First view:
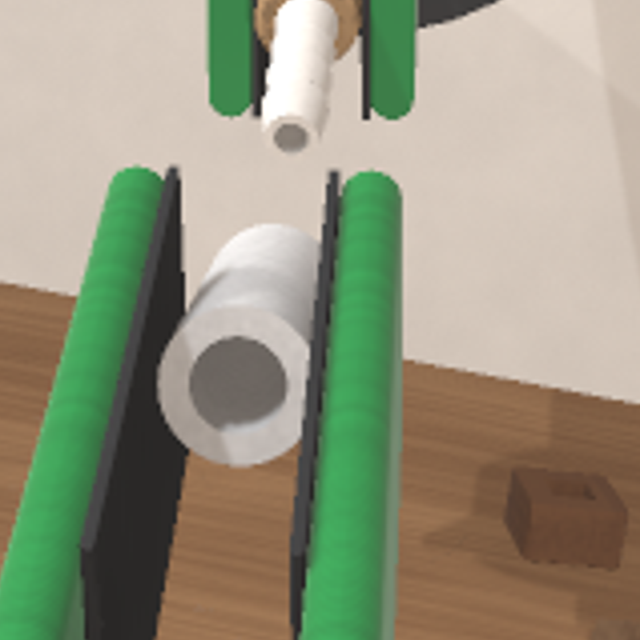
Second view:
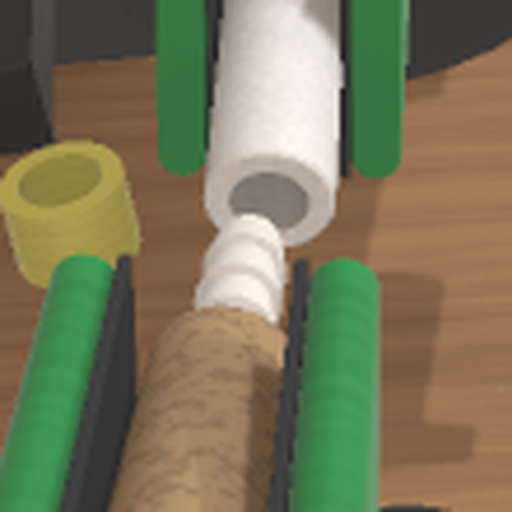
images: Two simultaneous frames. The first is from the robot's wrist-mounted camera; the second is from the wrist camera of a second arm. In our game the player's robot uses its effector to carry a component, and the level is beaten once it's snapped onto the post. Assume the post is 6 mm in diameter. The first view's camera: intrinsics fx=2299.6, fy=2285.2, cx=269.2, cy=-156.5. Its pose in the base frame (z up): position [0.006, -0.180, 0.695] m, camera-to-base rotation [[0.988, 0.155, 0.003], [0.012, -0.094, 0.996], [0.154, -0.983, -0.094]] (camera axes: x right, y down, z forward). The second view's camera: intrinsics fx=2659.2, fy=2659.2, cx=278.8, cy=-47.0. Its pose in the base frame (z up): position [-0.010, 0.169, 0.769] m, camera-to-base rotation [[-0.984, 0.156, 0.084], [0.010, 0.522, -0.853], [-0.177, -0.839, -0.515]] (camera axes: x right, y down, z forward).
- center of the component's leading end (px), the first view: [273, 289]
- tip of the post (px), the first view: [291, 138]
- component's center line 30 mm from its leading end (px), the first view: [242, 375]
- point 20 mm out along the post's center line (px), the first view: [274, 262]
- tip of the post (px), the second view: [249, 245]
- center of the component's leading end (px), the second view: [269, 202]
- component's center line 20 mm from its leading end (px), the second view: [281, 43]
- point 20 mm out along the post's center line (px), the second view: [267, 152]
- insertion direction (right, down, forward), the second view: [-0.06, 0.26, -0.96]
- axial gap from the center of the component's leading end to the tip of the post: 1.82 cm
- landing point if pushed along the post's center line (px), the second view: [253, 291]
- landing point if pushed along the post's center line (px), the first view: [289, 174]
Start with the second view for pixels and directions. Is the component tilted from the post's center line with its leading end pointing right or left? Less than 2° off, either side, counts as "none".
right
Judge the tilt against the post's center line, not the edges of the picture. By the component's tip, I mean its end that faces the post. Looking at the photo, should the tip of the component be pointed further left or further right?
It should be pointed further left.
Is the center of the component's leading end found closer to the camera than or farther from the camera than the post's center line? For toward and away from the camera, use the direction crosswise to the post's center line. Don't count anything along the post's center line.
farther
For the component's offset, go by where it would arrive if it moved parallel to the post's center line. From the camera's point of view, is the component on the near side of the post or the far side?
The far side.
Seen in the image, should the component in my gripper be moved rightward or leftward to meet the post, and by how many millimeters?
Leftward, 0.9 mm
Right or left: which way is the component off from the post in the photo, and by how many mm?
Right, 0.9 mm
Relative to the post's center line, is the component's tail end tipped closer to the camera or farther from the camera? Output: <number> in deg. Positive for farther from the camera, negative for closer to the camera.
-21
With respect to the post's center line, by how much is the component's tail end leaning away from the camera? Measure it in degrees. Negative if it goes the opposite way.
-21
